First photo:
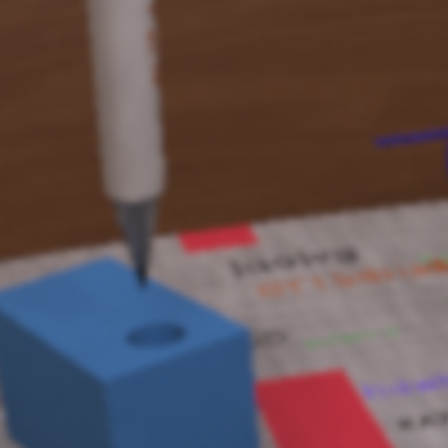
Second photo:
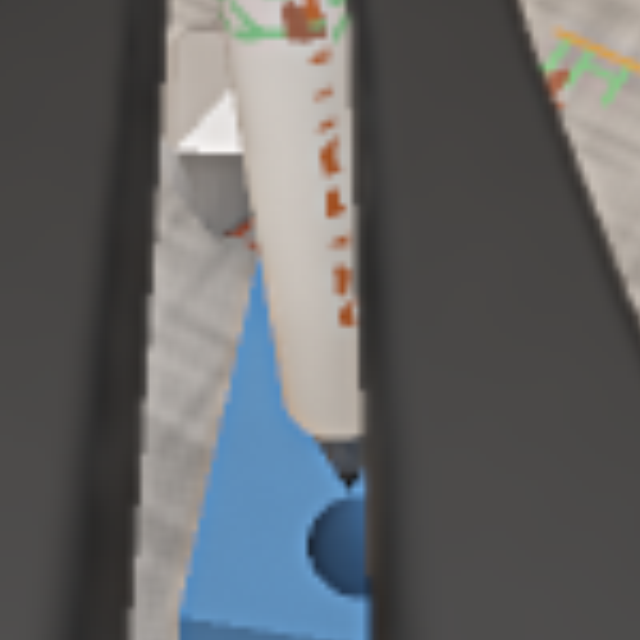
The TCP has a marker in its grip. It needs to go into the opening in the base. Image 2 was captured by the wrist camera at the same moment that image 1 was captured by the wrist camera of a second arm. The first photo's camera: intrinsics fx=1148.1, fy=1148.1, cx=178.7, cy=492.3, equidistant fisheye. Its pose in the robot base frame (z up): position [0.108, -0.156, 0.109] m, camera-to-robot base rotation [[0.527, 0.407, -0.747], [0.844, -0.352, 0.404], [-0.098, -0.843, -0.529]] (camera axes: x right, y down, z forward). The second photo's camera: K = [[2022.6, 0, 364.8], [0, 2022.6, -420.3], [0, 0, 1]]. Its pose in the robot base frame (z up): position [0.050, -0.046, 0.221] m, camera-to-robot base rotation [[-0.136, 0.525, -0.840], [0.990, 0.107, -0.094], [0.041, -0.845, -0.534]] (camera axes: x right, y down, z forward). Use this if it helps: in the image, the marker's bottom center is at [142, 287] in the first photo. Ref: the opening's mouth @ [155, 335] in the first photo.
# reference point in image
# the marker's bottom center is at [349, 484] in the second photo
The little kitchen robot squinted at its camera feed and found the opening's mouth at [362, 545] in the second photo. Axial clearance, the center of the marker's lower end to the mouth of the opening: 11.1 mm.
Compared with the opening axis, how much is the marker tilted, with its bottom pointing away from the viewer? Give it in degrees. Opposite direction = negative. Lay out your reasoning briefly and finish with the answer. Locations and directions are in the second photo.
If it were straight, the marker would be seen about 34° from end-on
It's seen about 23° from end-on
Its tail end leans 34 - 23 = 11° toward the viewer, so its bottom points away from the viewer
Final answer: 11

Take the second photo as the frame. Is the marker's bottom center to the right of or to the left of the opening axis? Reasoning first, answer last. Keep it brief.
Bottom at [349, 484], opening at [362, 545]
Gap along the axis ≈ 11.1 mm
Pushed straight in, it lands at [346, 545]
Its miss has a component of 16.7 px to the left
Scale that way ≈ 9.18 px/mm
Offset = 16.7 / 9.18 = 1.8 mm
Final answer: left

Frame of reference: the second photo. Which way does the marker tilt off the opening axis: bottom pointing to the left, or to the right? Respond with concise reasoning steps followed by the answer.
Bottom at [349, 484]
50 mm back along its center line: [319, 242]
If it were straight, that would be at [369, 157]
The difference has a component of 43.0 px to the left
At about 10.98 px/mm, that's 43.0 / 10.98 = 3.9 mm
Its tail end leans asin(3.9 / 50) = 4° that way, so its bottom points to the right
Final answer: right
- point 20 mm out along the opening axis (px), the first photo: [144, 243]
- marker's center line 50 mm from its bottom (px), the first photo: [123, 51]
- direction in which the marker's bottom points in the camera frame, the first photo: [0.05, 0.73, 0.69]
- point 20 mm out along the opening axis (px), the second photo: [370, 432]
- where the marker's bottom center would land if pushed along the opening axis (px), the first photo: [149, 338]
